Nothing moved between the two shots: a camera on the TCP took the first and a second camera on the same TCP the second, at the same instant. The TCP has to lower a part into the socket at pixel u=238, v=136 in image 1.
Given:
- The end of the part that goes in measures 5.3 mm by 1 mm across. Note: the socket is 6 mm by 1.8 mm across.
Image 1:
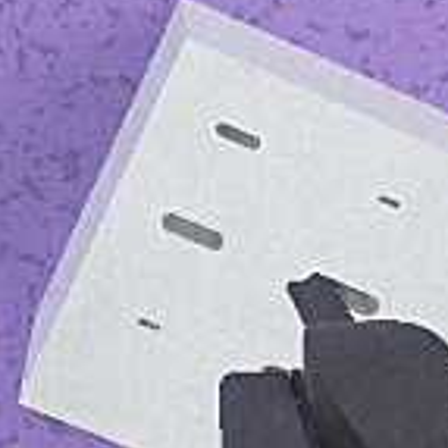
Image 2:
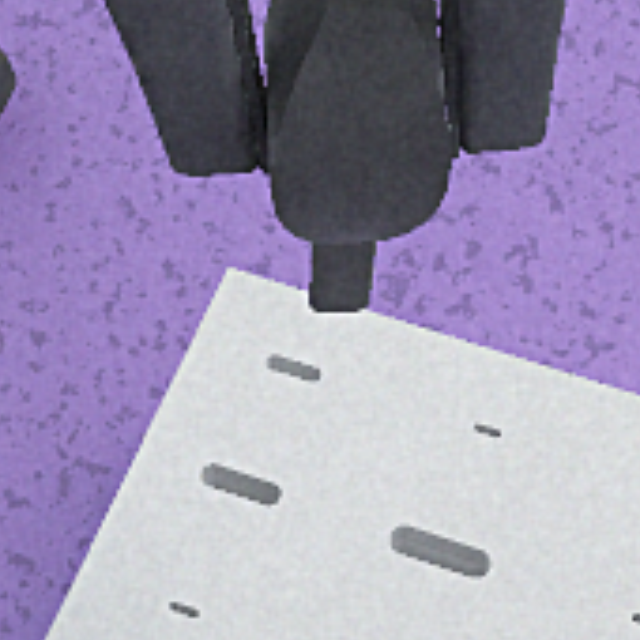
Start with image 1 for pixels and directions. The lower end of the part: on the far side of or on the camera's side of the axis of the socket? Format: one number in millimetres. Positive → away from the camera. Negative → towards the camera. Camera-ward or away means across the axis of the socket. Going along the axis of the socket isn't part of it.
10.0
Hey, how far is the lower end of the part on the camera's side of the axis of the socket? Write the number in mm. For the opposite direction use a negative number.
-10.0
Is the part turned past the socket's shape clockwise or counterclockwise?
counterclockwise
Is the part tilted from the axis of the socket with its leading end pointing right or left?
Left
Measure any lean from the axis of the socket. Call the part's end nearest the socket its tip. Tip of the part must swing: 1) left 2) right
2
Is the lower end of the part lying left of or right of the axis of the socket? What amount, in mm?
Right, 3.6 mm
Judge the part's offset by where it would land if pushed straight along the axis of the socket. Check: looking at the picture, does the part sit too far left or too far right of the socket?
Too far right
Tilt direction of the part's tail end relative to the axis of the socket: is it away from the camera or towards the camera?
Away
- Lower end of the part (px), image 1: (308, 283)
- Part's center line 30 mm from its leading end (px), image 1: (377, 415)
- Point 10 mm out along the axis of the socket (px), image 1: (243, 158)
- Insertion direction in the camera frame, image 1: [-0.04, -0.22, 0.98]
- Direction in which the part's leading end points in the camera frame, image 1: [-0.13, -0.25, 0.96]
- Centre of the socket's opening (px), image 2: (293, 368)
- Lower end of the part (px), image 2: (339, 307)
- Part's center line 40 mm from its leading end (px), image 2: (361, 30)
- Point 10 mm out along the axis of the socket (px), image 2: (284, 321)
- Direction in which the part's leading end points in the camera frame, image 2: [-0.10, 0.50, 0.86]
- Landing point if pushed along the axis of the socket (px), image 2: (356, 442)
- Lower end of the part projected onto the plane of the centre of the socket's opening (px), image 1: (285, 204)
